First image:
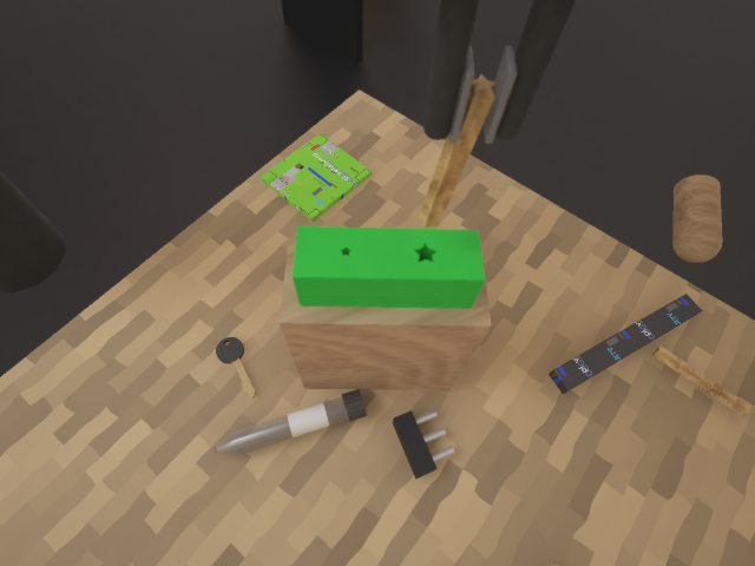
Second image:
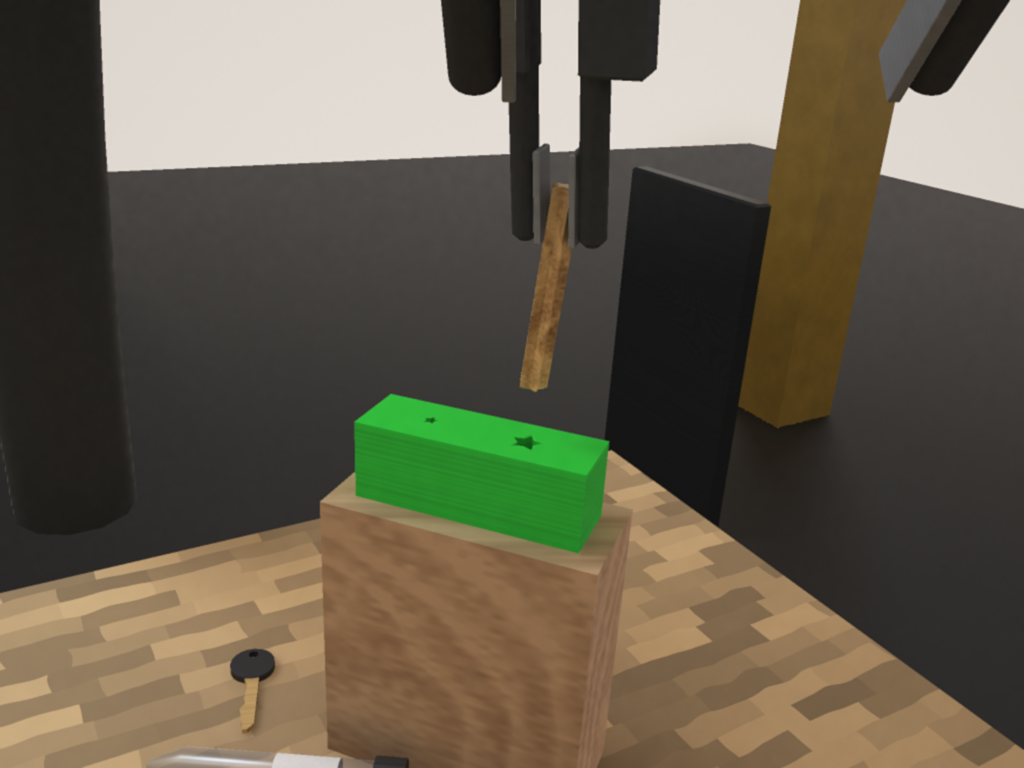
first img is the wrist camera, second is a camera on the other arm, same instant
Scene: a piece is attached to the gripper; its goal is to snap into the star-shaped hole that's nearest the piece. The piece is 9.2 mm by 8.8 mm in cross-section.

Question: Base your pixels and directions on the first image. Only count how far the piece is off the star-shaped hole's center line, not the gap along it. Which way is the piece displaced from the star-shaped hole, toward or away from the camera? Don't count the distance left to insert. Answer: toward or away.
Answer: away
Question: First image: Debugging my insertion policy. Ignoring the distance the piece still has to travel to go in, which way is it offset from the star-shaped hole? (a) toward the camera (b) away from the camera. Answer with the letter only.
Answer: b
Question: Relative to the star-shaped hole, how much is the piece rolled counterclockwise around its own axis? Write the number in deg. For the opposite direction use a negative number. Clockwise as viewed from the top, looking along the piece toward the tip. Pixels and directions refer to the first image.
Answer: 0
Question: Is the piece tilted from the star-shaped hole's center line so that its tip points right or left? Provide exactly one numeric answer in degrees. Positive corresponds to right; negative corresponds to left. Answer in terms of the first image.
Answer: -6
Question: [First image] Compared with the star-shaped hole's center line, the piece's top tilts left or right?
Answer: Right
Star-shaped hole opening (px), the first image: (425, 253)
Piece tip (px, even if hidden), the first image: (429, 221)
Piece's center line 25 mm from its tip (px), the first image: (445, 180)
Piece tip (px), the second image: (531, 386)
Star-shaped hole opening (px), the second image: (526, 441)
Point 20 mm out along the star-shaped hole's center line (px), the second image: (530, 385)
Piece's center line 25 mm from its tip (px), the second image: (544, 314)
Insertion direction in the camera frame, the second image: [-0.05, 0.92, 0.40]
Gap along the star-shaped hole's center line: 18.0 mm
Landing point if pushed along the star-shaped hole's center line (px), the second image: (528, 436)
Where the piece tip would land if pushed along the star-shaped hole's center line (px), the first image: (424, 246)
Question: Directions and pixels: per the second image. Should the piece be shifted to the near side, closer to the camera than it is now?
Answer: Yes
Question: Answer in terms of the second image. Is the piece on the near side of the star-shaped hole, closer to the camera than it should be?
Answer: No
